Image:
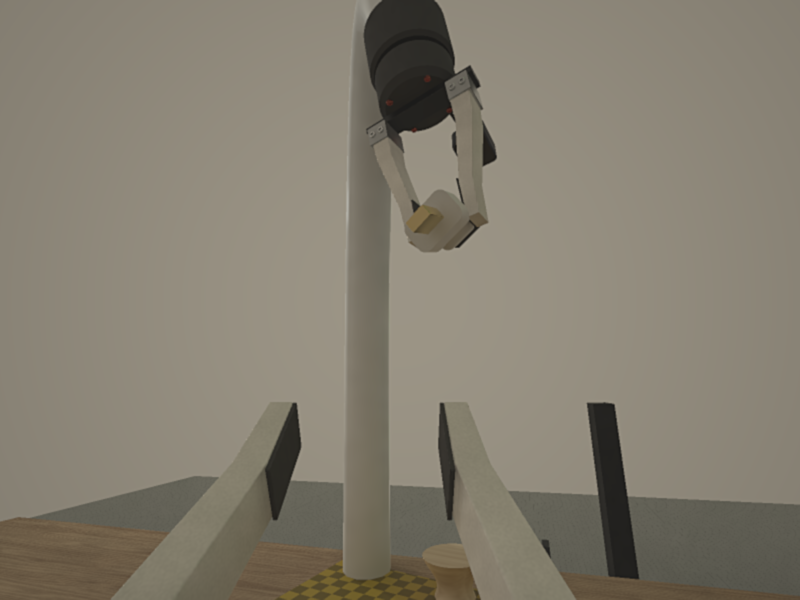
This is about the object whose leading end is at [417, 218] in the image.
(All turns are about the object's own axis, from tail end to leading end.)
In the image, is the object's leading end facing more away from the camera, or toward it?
toward
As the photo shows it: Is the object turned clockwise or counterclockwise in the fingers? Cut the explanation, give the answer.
counterclockwise
